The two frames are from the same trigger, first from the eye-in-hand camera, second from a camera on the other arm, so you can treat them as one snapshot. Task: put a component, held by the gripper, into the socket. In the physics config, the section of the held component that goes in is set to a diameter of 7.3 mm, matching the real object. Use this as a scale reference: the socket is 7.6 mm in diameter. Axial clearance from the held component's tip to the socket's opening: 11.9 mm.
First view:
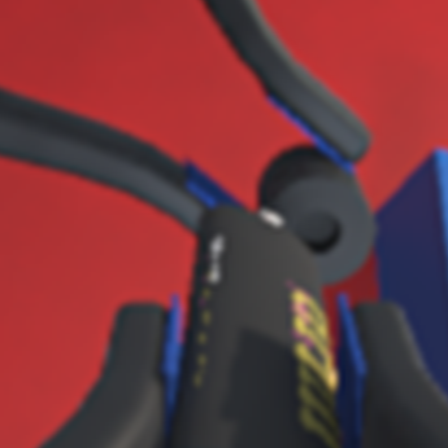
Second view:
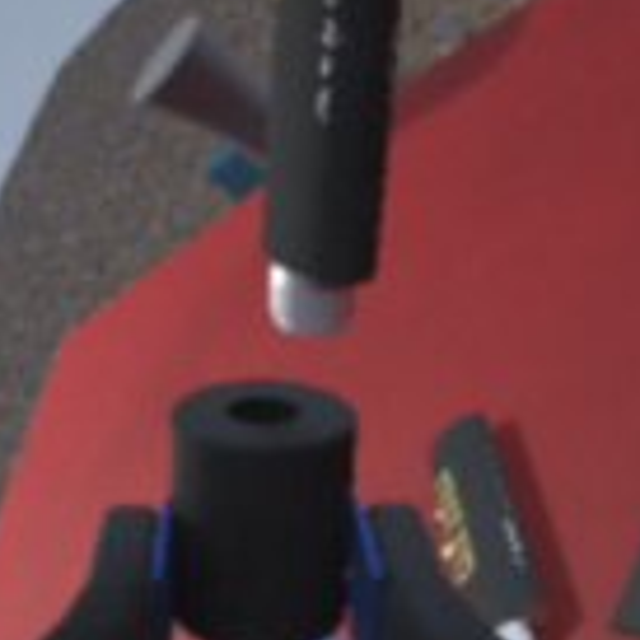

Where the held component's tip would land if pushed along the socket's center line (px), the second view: (306, 450)
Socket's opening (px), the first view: (318, 232)
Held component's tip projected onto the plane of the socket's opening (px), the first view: (257, 209)
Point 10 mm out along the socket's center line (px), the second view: (264, 313)
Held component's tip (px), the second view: (310, 325)
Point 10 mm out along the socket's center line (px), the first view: (323, 252)
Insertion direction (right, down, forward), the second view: [0.00, 0.87, 0.50]
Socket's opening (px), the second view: (263, 410)
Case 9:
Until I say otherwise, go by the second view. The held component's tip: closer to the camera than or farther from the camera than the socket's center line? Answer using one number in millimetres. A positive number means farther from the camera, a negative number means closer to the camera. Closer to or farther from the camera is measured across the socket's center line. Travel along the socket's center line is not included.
-10
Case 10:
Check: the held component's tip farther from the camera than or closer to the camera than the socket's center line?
Closer
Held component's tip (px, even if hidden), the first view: (259, 232)
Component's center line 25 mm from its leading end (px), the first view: (259, 301)
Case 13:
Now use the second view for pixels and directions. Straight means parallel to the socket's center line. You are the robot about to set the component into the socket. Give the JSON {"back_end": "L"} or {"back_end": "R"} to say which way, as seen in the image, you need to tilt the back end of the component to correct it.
{"back_end": "L"}
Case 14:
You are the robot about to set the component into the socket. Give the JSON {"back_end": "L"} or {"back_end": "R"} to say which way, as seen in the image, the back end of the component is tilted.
{"back_end": "R"}
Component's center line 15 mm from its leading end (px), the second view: (324, 157)
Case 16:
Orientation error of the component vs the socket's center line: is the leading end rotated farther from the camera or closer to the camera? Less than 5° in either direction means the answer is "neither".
neither
